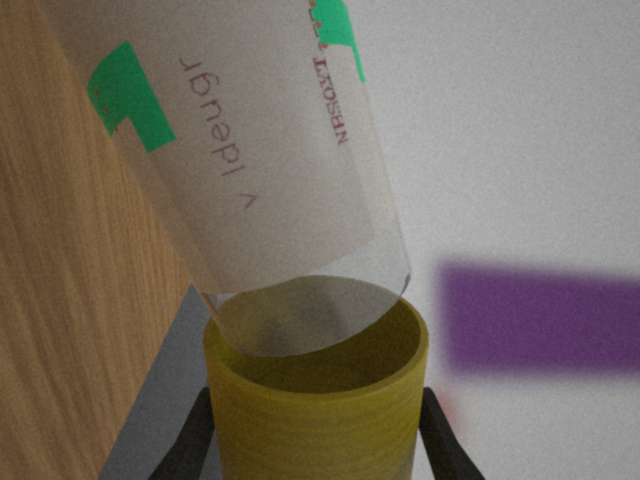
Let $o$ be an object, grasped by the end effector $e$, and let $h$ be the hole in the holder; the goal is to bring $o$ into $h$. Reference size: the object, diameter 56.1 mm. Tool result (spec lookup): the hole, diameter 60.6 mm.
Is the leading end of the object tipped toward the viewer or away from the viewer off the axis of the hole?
away
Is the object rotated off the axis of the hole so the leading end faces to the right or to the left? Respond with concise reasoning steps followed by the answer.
Leading end at (315, 289)
50 mm back along its center line: (246, 113)
If it were straight, that would be at (314, 102)
The difference has a component of 67.2 px to the left
At about 4.16 px/mm, that's 67.2 / 4.16 = 16.2 mm
Its tail end leans asin(16.2 / 50) = 19° that way, so its leading end points to the right
Answer: right
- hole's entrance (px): (316, 315)
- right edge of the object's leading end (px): (401, 263)
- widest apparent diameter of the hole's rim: 209 px
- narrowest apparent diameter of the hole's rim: 116 px
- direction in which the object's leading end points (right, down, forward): [0.33, 0.89, 0.33]
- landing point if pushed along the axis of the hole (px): (316, 315)
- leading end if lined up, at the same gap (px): (315, 289)
